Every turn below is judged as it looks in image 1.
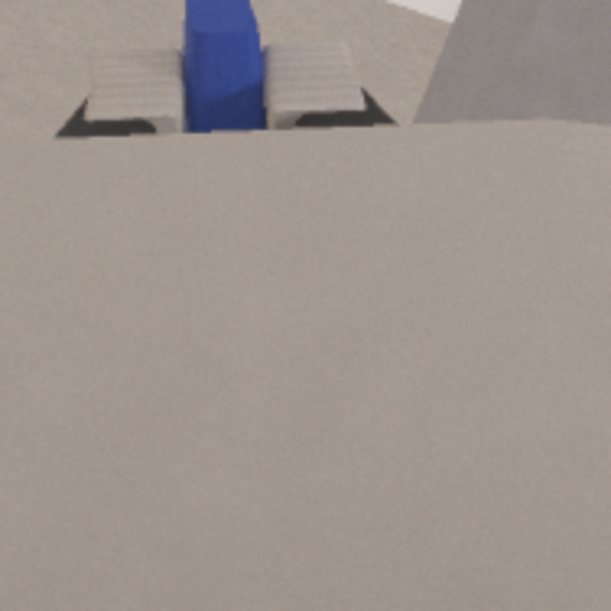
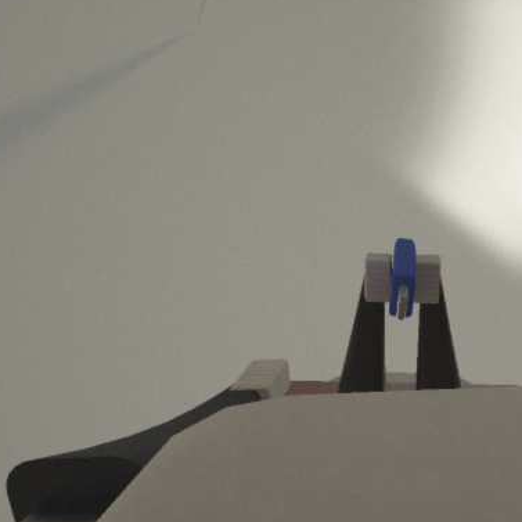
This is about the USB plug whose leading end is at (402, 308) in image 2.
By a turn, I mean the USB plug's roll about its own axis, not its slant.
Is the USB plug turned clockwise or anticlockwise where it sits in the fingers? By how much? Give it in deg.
Anticlockwise, 5°
